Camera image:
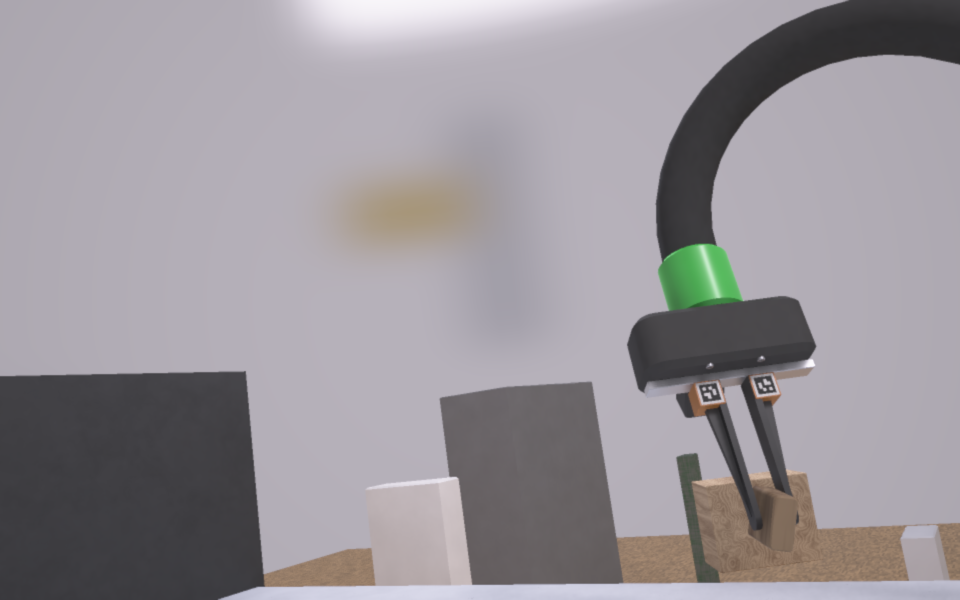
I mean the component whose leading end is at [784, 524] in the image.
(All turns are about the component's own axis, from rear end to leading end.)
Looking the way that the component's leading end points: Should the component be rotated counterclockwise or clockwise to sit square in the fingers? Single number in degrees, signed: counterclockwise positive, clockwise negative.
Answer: -15

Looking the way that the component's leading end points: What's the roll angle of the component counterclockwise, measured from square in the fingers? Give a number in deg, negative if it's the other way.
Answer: 15

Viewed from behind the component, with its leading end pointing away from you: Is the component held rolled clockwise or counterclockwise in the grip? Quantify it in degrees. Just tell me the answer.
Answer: 15° counterclockwise

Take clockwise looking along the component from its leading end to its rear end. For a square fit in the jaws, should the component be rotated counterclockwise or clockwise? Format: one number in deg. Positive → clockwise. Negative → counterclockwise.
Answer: -15
